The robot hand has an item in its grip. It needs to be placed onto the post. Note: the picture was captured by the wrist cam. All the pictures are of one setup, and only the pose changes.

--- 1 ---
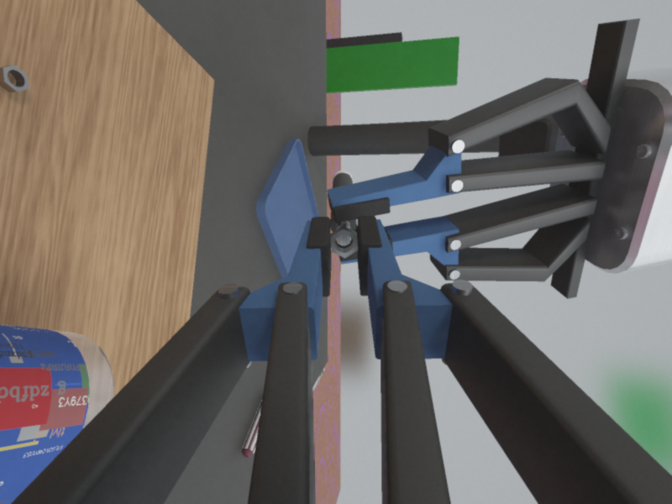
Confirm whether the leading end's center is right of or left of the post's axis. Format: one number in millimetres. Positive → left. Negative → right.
-0.2
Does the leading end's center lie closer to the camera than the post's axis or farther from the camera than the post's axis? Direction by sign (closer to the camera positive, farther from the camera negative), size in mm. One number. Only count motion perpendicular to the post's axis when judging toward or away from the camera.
1.8
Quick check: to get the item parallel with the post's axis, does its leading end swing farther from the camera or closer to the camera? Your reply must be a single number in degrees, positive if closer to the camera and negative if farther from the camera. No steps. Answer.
9.3
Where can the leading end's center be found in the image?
(344, 239)

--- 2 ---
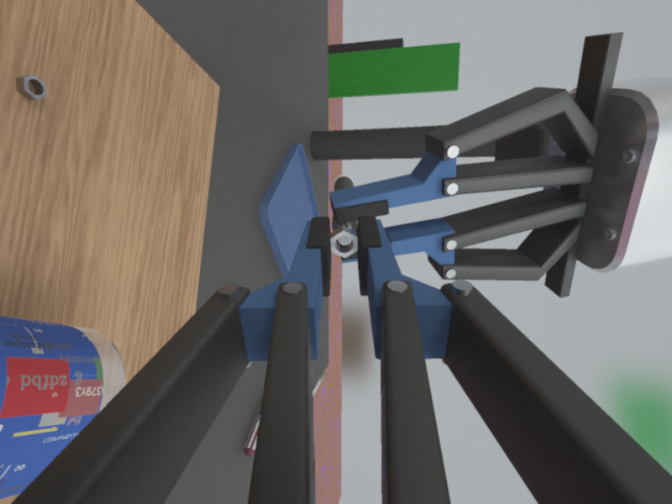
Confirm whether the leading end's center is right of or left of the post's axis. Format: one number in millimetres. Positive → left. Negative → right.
0.4
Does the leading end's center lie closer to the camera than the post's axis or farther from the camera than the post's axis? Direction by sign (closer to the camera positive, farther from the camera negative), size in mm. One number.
5.5
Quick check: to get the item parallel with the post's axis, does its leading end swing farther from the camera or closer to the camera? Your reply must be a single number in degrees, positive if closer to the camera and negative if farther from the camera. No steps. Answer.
0.3
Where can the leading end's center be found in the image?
(343, 238)

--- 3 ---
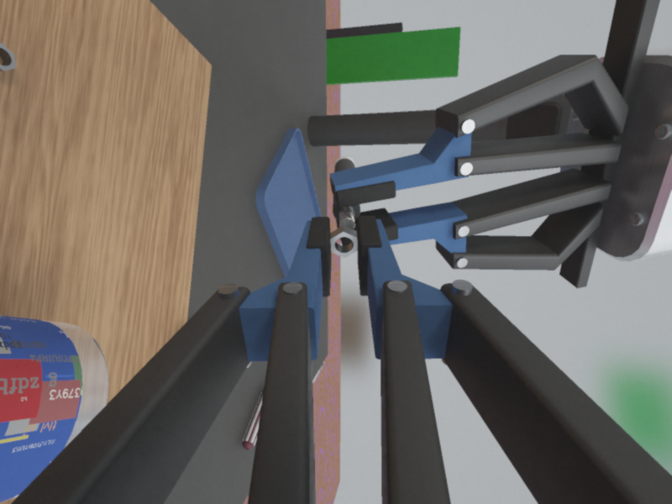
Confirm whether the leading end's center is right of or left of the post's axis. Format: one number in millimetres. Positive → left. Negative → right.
1.3
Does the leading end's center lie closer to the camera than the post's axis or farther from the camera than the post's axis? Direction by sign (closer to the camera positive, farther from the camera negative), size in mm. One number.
-5.0
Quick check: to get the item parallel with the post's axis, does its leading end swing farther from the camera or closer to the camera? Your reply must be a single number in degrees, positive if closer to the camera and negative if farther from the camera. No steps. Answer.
-2.7
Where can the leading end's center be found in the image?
(344, 238)
